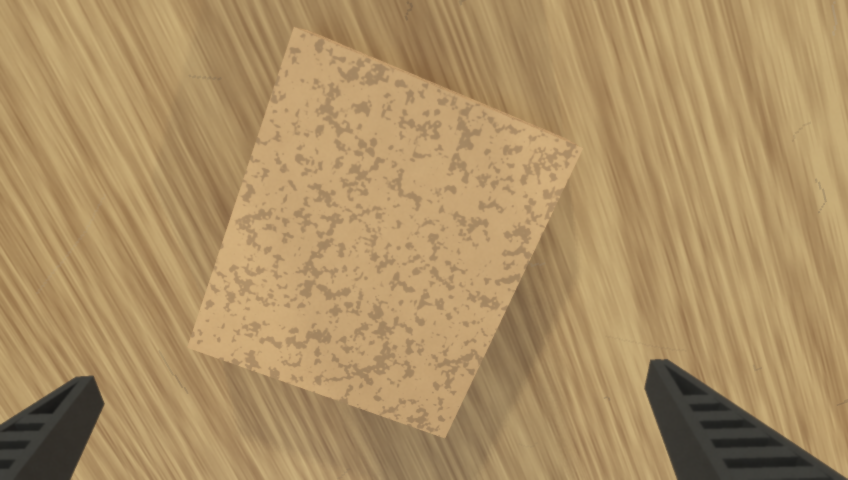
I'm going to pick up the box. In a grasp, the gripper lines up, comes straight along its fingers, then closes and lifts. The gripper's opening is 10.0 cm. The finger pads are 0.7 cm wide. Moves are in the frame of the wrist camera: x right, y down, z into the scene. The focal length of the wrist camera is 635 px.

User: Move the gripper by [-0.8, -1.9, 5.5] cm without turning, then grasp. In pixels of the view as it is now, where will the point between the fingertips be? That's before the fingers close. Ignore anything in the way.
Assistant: [359, 265]

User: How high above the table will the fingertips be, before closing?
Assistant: 1.6 cm

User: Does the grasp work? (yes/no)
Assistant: yes
